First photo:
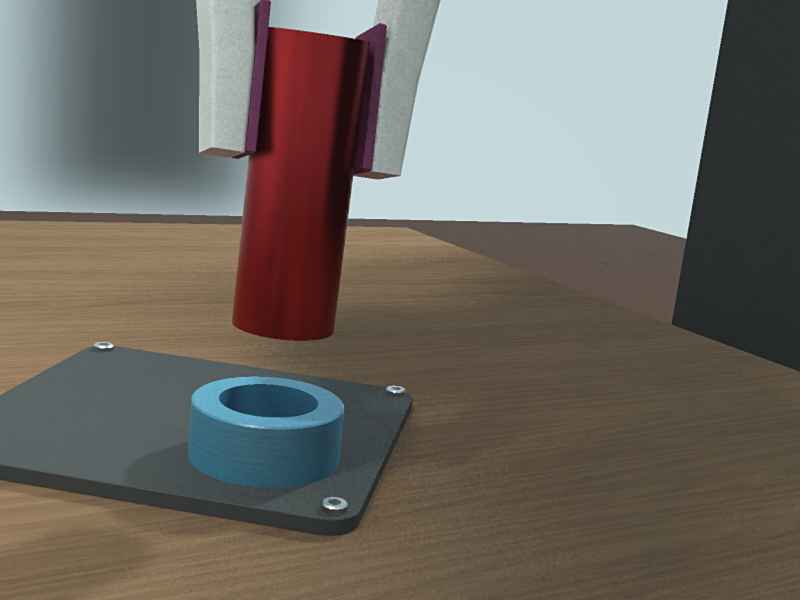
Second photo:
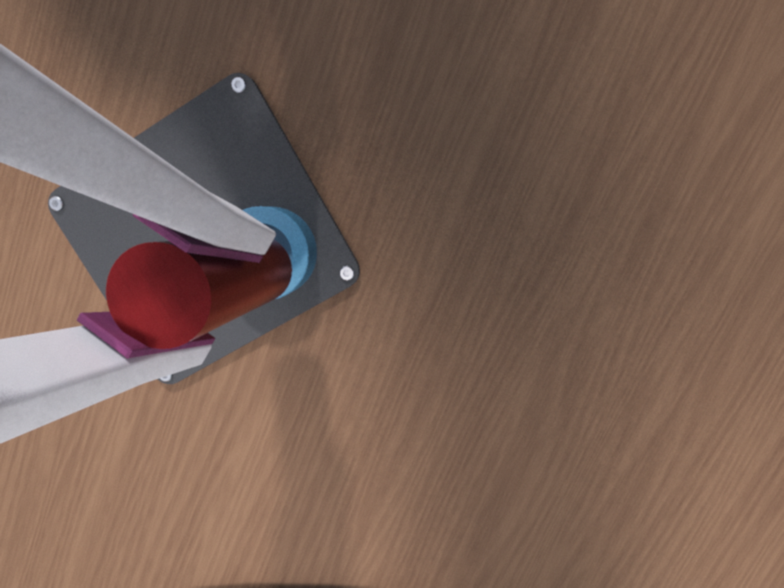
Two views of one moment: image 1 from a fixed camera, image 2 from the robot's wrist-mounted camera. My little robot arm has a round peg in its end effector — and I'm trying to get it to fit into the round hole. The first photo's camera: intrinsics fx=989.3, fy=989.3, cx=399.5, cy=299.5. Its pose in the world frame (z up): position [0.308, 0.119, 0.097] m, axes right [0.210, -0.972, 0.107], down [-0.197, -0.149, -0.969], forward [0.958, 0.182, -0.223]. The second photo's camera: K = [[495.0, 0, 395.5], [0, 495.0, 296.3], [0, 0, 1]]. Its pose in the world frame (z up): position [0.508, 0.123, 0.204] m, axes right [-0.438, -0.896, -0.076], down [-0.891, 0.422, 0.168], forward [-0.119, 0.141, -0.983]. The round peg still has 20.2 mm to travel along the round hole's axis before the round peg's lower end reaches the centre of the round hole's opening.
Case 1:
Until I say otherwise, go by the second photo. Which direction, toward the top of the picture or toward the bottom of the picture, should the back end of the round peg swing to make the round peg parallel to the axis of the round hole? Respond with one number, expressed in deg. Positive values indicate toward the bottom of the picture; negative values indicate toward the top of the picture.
1
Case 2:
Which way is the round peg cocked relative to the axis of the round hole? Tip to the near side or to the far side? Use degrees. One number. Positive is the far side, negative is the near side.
1
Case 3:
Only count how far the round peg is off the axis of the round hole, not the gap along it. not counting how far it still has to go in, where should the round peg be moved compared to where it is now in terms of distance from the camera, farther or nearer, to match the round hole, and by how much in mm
farther, 4.7 mm
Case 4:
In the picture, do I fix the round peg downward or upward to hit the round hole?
Fix it upward in the picture.
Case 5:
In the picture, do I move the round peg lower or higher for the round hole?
Move it higher in the picture.
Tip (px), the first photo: [283, 326]
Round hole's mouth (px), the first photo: [268, 400]
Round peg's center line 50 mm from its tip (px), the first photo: [308, 104]
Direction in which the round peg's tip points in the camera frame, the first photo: [-0.13, 0.97, 0.21]
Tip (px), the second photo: [258, 269]
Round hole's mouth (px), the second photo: [261, 254]
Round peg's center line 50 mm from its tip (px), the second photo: [190, 287]
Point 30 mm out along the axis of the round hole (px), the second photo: [230, 262]
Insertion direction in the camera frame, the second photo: [0.08, -0.17, 0.98]
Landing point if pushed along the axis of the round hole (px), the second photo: [277, 263]
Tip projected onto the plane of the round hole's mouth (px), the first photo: [276, 409]
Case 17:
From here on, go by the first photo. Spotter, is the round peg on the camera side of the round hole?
Yes
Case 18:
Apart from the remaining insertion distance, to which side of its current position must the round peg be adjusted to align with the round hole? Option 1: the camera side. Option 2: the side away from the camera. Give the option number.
2
